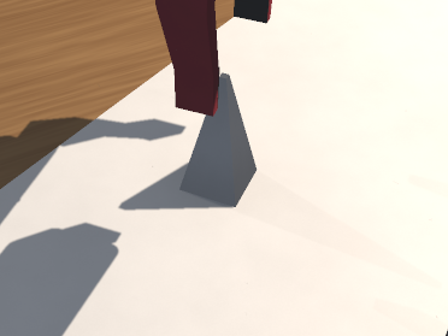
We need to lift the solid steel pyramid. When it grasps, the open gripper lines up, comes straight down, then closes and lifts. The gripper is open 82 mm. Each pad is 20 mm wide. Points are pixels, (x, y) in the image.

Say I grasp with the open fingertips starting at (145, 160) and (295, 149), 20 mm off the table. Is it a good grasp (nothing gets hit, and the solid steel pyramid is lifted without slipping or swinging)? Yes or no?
Yes
